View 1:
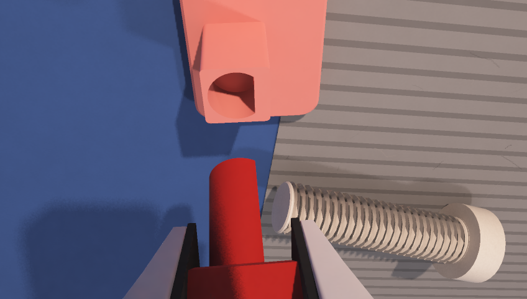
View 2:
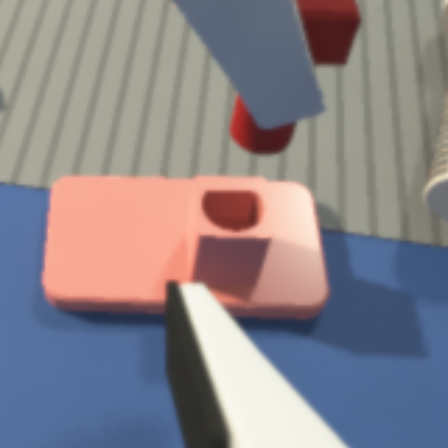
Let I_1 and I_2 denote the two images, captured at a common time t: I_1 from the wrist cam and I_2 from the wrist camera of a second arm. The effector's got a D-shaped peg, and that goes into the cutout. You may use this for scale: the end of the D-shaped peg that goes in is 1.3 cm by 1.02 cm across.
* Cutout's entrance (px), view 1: (236,96)
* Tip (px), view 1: (238,178)
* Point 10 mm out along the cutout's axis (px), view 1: (237,122)
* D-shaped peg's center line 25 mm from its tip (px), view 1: (244,281)
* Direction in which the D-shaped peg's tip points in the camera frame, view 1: [-0.08, -0.71, 0.70]
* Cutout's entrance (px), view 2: (232,206)
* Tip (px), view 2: (260,132)
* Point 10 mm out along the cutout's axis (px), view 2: (238,179)
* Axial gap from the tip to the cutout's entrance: 26.1 mm
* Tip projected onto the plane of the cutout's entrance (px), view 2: (242,206)
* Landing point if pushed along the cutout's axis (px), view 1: (237,103)
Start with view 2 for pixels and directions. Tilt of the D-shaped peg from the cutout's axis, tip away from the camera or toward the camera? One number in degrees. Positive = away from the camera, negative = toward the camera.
-2
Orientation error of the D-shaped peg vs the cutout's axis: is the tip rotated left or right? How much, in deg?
Left, 1 degree
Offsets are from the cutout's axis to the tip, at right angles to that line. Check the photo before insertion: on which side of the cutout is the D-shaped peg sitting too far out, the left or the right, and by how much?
The right, 2.2 mm
